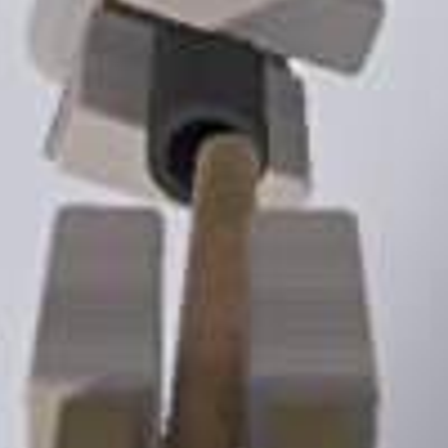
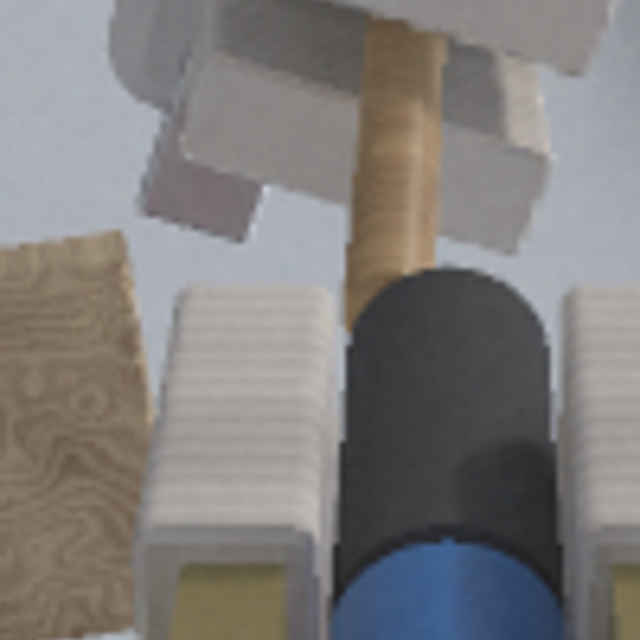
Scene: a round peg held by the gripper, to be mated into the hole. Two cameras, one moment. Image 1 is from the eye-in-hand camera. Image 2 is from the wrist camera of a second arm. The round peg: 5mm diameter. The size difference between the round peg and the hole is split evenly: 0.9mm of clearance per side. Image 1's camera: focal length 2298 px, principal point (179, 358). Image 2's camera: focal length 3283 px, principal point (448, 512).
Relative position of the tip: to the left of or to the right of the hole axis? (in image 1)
right

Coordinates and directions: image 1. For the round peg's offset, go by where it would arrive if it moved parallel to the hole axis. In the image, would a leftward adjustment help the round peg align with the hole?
Yes

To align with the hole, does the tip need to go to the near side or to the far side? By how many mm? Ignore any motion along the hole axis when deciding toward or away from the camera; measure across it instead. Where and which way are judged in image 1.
3 mm to the far side

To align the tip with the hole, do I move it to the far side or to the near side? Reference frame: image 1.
far side

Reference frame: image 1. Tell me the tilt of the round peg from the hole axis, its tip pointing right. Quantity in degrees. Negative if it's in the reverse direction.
2
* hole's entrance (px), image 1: (206, 156)
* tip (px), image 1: (228, 161)
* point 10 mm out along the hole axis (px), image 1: (205, 208)
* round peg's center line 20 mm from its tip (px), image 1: (218, 276)
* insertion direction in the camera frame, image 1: [0.02, -0.50, 0.87]
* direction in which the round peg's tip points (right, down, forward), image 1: [0.06, -0.50, 0.87]
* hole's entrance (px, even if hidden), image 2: (448, 356)
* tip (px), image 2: (387, 313)
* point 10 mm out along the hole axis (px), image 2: (448, 278)
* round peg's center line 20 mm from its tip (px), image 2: (397, 160)
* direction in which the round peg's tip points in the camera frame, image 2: [-0.01, 0.50, -0.86]
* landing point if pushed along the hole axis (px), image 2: (385, 370)
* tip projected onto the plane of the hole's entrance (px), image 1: (228, 125)

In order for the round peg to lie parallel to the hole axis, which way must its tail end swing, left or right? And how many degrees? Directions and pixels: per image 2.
1° left

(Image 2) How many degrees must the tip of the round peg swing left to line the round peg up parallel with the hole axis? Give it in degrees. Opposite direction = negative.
-1
